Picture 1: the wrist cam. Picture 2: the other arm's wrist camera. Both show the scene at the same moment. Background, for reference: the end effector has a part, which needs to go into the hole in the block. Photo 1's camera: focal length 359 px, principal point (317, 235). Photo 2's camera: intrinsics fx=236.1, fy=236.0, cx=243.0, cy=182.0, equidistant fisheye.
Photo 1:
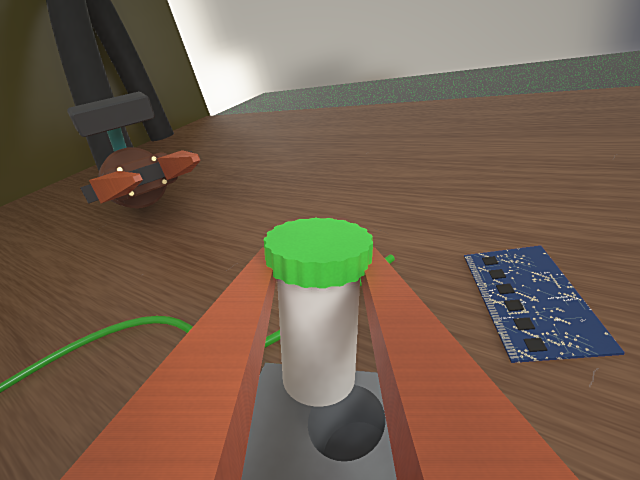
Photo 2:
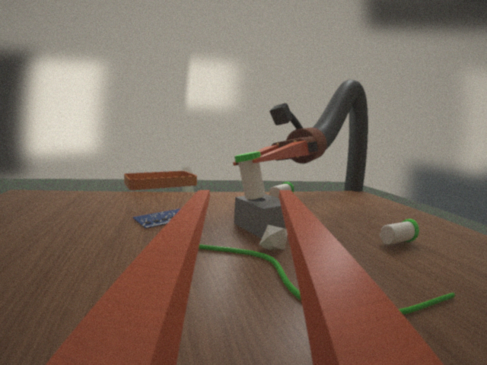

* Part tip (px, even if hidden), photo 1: (318, 378)
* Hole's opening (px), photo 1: (345, 419)
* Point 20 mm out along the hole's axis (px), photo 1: (335, 385)
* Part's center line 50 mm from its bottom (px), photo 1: (318, 264)
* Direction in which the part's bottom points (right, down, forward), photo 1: [0.00, 0.91, 0.41]
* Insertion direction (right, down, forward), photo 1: [0.22, 0.83, 0.52]
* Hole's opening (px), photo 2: (255, 198)
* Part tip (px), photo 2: (255, 196)
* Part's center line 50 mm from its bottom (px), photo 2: (248, 161)
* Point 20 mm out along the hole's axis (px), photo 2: (256, 185)
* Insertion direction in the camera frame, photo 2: [-0.06, 0.98, 0.18]
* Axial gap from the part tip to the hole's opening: 6.8 mm
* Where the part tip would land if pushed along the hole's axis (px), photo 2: (255, 201)
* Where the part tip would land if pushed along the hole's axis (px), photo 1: (322, 388)
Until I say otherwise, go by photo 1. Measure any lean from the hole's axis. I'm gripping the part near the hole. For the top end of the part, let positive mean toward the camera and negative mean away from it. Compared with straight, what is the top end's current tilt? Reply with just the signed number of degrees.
-5
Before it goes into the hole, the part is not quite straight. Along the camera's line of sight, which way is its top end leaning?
Away from the camera
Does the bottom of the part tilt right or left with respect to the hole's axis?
Left
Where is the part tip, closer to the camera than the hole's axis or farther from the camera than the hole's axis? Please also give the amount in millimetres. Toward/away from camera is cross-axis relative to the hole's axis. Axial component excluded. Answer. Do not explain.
Farther, 15.5 mm
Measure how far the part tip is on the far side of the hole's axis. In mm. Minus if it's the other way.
15.5
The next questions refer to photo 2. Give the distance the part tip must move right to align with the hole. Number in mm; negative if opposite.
0.8
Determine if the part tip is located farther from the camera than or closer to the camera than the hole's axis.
Closer
